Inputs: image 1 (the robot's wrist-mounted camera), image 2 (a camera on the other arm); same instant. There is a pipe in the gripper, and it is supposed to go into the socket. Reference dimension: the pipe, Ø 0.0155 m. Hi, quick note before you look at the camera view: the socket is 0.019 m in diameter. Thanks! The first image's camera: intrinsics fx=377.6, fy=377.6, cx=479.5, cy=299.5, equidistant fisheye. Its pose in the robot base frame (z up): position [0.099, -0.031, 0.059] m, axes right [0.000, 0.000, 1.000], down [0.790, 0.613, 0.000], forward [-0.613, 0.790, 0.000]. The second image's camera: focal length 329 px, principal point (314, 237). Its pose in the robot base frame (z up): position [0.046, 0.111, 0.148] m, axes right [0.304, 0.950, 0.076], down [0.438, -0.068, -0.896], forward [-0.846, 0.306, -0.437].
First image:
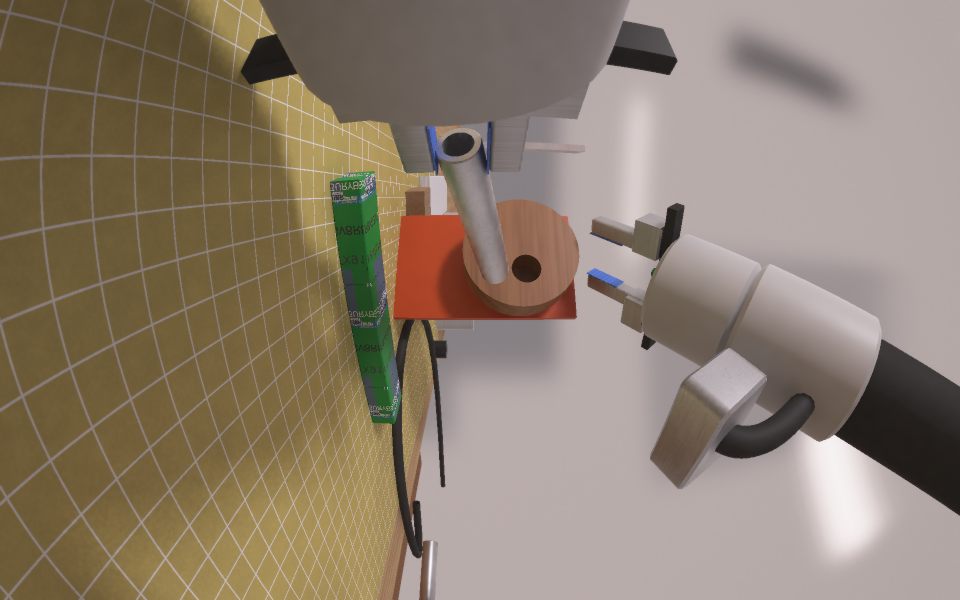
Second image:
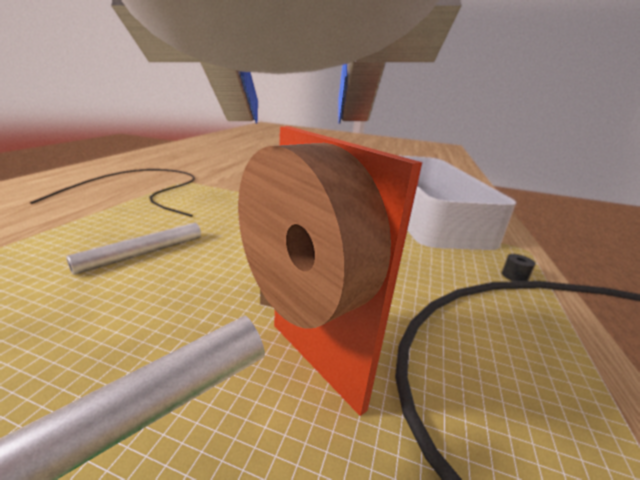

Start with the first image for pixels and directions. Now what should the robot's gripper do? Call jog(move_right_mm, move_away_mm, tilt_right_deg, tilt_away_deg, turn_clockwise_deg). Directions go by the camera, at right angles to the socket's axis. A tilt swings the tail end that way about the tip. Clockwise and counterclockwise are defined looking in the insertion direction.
jog(17.8, 16.8, 9, 0, 0)
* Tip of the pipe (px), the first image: (495, 270)
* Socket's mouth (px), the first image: (526, 268)
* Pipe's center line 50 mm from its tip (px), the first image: (482, 225)
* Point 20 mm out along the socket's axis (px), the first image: (530, 255)
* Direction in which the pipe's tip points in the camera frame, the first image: [0.15, 0.32, 0.94]
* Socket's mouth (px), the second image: (299, 248)
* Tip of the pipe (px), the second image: (253, 336)
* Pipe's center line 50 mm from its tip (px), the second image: (85, 428)
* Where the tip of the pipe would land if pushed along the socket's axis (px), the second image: (315, 308)
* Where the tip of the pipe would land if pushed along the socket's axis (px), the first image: (493, 286)
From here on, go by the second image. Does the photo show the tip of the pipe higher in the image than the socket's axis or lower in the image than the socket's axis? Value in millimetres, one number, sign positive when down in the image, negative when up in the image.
24.1
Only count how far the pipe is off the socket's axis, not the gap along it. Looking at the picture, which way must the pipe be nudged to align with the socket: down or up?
Up
